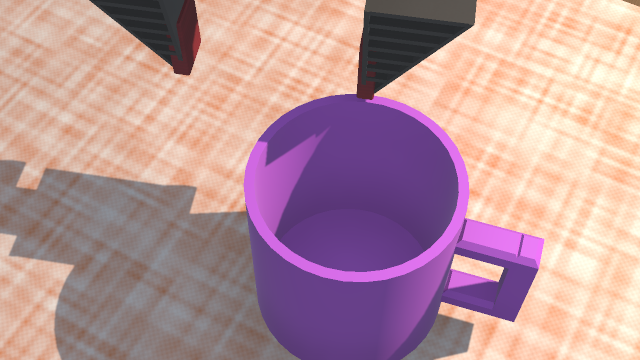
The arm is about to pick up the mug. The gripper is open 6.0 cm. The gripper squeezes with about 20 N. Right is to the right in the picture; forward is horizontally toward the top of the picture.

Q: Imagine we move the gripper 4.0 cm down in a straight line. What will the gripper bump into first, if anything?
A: The mug
